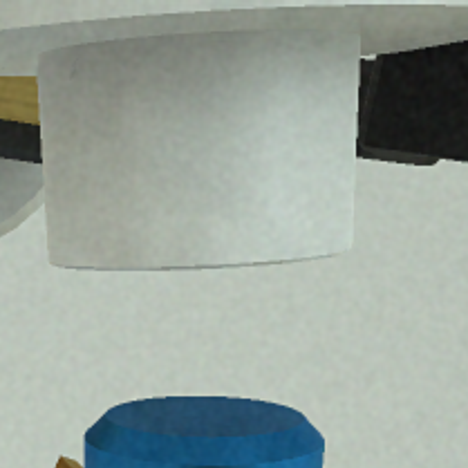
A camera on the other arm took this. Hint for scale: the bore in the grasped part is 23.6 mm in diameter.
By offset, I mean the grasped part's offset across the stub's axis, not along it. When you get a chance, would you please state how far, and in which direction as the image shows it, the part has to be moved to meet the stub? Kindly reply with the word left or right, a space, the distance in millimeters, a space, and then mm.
right 1.1 mm
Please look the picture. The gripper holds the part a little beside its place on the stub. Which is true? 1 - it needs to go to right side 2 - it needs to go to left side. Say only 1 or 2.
1
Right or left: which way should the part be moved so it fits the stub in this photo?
right
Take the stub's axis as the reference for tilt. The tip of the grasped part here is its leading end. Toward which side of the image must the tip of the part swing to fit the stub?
Left
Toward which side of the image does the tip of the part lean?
Right
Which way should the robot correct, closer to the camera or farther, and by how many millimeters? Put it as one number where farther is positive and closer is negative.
-2.2 mm
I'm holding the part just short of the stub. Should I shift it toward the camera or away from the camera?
I should shift it toward the camera.
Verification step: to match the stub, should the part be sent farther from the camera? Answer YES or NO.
NO
